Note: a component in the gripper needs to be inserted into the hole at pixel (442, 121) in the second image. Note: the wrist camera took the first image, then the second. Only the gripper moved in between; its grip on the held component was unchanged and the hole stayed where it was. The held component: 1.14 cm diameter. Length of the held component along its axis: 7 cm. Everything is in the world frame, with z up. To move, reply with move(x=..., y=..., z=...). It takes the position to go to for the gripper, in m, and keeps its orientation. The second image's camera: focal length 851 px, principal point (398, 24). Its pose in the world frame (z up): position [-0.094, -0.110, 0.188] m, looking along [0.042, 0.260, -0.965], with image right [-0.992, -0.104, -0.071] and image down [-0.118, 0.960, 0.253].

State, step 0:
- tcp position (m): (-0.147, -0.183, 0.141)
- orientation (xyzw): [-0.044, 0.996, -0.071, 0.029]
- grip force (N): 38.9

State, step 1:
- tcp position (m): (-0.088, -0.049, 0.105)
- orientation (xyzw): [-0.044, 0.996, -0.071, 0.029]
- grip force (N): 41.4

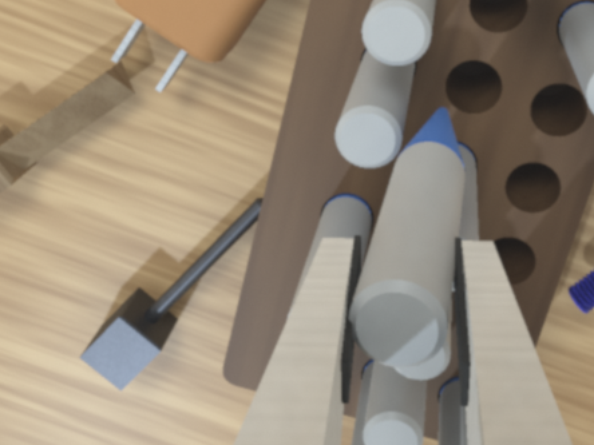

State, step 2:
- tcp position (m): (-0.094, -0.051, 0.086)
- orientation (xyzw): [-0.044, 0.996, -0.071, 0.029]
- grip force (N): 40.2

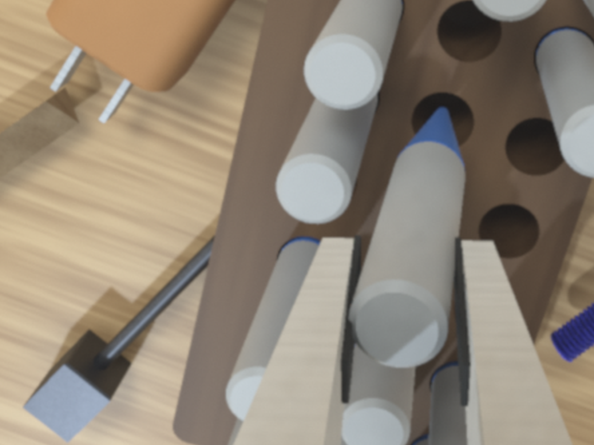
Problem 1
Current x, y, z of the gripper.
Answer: (-0.094, -0.051, 0.086)

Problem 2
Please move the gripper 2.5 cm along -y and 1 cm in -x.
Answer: move(x=-0.104, y=-0.076, z=0.086)

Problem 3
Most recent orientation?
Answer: [-0.044, 0.996, -0.071, 0.029]

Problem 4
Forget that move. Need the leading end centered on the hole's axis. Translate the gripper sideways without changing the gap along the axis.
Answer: move(x=-0.094, y=-0.048, z=0.086)
